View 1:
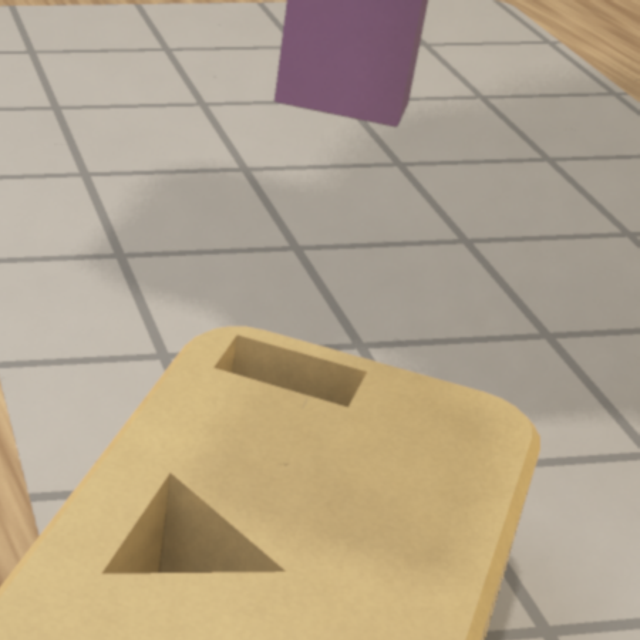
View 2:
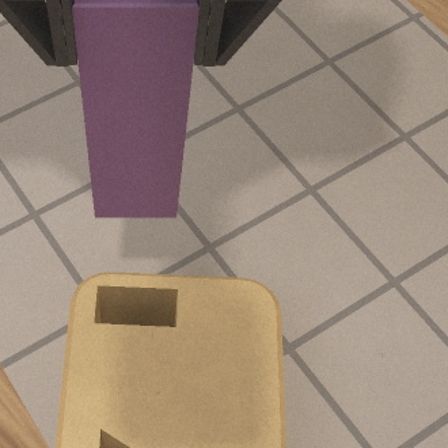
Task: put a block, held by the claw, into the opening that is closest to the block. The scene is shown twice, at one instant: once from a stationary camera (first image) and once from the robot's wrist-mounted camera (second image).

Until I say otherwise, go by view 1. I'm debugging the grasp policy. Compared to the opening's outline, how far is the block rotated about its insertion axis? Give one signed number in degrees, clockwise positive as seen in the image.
-3°

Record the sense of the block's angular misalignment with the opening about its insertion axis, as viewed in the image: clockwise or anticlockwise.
anticlockwise

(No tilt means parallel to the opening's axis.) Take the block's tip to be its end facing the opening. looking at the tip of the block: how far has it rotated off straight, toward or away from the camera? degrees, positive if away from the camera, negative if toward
+6°

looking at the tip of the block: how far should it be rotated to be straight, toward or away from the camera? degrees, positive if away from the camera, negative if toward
-6°

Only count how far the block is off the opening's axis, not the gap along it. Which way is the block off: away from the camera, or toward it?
away

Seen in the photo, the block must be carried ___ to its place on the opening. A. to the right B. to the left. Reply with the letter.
B

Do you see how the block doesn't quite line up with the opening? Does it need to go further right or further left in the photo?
It needs to go further left.

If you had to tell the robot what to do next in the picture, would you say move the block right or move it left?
I'd say move it left.
